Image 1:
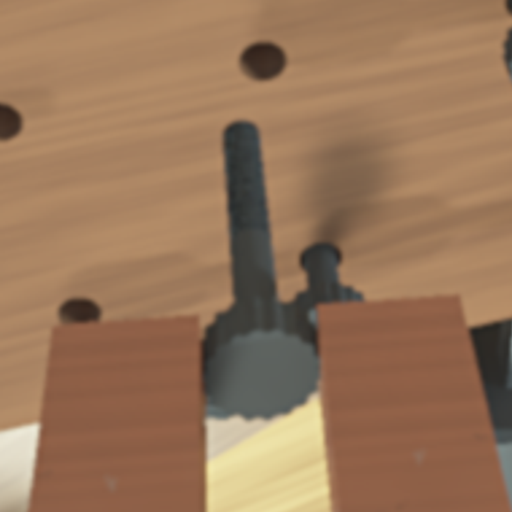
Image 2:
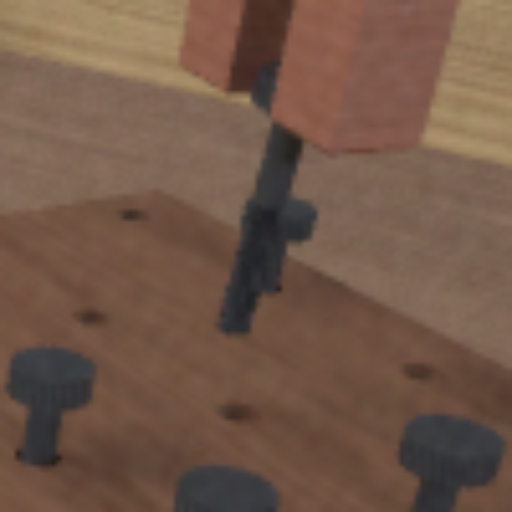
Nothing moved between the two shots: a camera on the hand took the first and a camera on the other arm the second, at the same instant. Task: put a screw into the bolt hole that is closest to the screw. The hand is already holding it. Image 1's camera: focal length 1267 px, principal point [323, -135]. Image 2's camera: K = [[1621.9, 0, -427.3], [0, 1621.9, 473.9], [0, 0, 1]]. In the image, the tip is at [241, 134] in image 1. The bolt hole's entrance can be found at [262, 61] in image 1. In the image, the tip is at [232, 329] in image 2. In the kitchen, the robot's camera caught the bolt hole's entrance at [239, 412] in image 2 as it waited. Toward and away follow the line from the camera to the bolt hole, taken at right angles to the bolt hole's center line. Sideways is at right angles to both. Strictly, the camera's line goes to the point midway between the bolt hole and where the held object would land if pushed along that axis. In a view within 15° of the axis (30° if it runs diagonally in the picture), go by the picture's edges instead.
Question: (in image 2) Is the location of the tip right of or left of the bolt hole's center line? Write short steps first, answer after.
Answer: Tip at [232, 329], bolt hole at [239, 412]
Gap along the axis ≈ 10.2 mm
Pushed straight in, it lands at [216, 403]
Its miss has a component of 24.3 px left
Scale that way ≈ 8.65 px/mm
Offset = 24.3 / 8.65 = 2.8 mm
So: Left
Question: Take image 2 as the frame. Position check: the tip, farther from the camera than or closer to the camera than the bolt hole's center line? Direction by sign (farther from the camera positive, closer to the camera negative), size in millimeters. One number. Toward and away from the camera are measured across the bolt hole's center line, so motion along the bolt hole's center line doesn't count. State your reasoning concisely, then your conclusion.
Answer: Image 2: tip at [232, 329], bolt hole at [239, 412]
Image 1: tip at [241, 134], bolt hole at [262, 61]
Let g be the gap along the axis, d the offset away from image 2's camera, and s the offset to the right in image 2
s ≈ -2.8 mm
In image 2 it looks 9.7 mm out along the axis: 0.9 g + 0.44 d = 9.7
In image 1 it looks -2.7 mm across the axis (right is positive): -0.81 d + 0.58 s = -2.7
Solving: g = 10.1 mm, d = 1.3 mm
So: 1.3
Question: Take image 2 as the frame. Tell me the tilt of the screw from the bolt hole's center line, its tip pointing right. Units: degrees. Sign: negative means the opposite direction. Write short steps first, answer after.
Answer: Tip at [232, 329]
20 mm back along its center line: [276, 173]
If it were straight, that would be at [268, 172]
The difference has a component of 9.0 px right
At about 9.34 px/mm, that's 9.0 / 9.34 = 1.0 mm
Its back end leans asin(1.0 / 20) = 3° that way, so its tip points left
So: -3
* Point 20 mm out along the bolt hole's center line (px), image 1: [272, 186]
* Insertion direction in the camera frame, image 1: [-0.09, -0.45, 0.89]
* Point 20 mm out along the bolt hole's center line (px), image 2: [274, 262]
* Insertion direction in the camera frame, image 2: [0.00, 0.86, 0.51]
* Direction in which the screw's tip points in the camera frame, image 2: [-0.04, 0.85, 0.53]
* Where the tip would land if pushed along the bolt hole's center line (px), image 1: [238, 75]
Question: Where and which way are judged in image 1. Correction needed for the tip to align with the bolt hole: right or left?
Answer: Right
